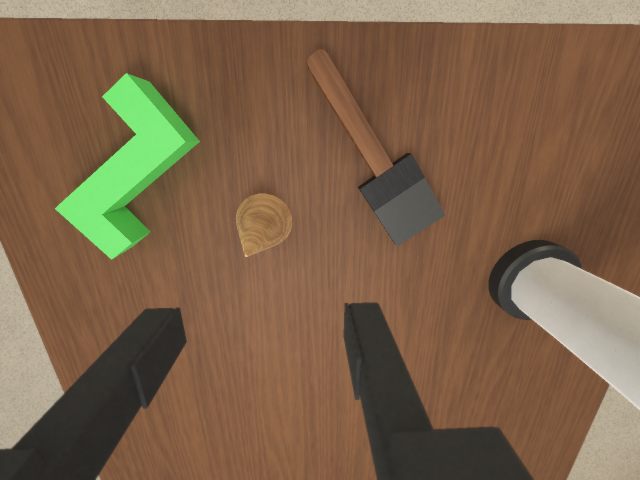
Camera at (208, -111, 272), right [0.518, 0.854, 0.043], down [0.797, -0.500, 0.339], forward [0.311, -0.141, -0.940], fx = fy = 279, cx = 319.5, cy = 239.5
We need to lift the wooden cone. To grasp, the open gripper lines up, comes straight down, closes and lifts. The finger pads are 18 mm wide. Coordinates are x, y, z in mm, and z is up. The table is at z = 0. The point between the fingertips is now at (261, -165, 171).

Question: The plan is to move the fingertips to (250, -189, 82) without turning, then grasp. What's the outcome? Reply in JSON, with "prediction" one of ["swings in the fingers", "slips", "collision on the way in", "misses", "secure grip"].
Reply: {"prediction": "secure grip"}

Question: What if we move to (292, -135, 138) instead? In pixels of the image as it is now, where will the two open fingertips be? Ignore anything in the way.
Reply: (289, 302) and (411, 299)

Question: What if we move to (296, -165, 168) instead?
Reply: (236, 374) and (379, 369)

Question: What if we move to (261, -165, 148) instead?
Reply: (202, 296) and (338, 292)

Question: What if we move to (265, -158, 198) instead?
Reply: (174, 378) and (378, 370)

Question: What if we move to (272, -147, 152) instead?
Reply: (243, 299) and (381, 296)

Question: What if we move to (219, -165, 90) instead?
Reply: (192, 201) and (297, 200)

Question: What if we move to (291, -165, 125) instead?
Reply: (248, 313) and (358, 310)
